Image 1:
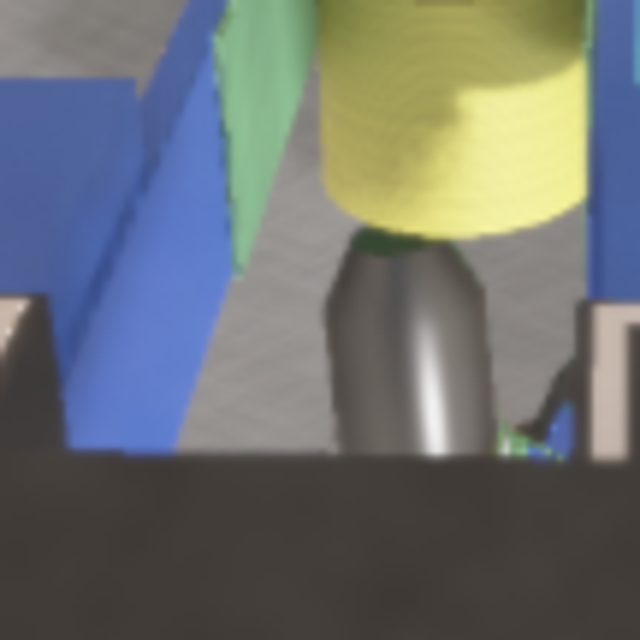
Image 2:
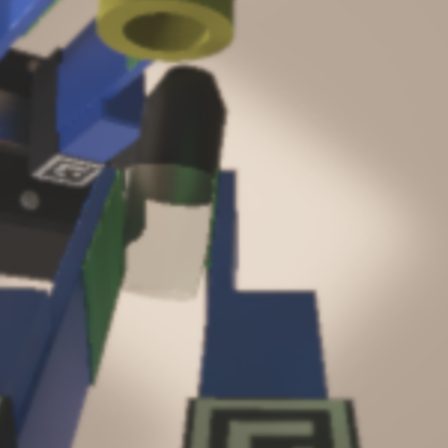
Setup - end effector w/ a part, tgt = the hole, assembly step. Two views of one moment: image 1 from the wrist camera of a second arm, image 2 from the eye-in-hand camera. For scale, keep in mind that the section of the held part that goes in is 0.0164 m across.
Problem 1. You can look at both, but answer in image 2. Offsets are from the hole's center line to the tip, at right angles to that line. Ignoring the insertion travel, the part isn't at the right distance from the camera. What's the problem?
It's too far from the camera.
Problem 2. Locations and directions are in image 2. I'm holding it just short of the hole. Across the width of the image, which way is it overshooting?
To the right.
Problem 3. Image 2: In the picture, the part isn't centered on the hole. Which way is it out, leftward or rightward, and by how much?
Rightward, 5.2 mm
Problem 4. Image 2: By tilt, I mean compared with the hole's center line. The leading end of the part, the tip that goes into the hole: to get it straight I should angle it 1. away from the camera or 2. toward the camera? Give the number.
1
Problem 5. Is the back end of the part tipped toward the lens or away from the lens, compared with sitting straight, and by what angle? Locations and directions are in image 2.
Away from the lens, 1.7°
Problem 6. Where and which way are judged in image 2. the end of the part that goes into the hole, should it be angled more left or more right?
left
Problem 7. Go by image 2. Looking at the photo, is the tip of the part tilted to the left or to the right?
To the right.
